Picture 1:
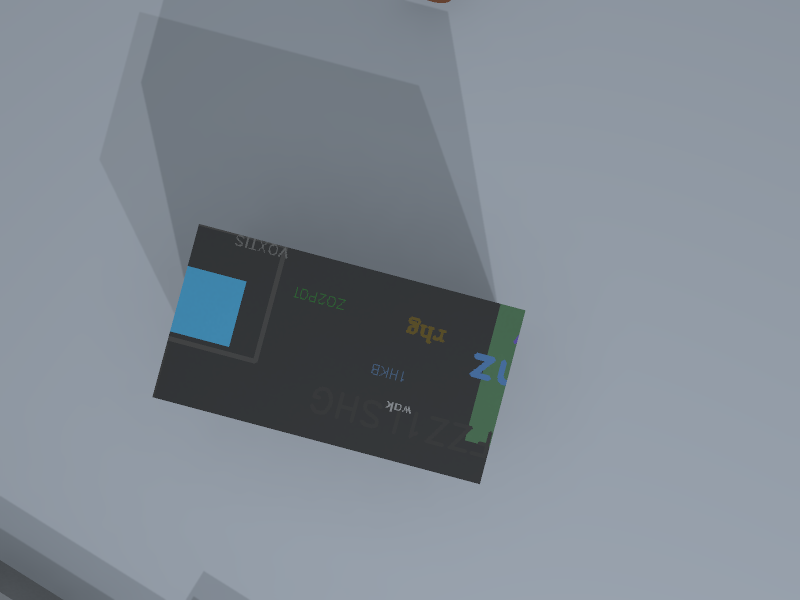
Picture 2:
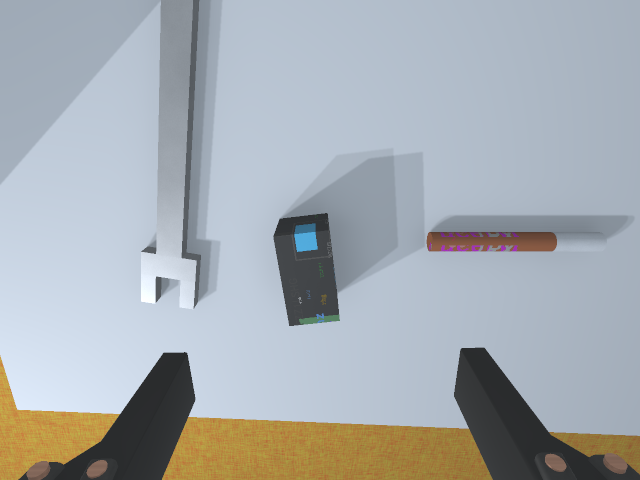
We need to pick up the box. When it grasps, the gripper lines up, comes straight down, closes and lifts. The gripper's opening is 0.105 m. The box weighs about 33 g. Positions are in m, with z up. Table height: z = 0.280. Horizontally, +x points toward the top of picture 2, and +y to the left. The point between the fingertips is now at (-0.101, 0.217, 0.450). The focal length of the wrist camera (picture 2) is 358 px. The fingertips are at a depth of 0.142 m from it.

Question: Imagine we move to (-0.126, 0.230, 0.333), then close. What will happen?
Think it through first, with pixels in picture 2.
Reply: Open fingertips: (232, 290) and (377, 288)
Their height above the table: 0.053 m
Way in: clear.
Between the pads: nothing. They close 0.009 m short of it.
Answer: The fingers miss it, and close on air.
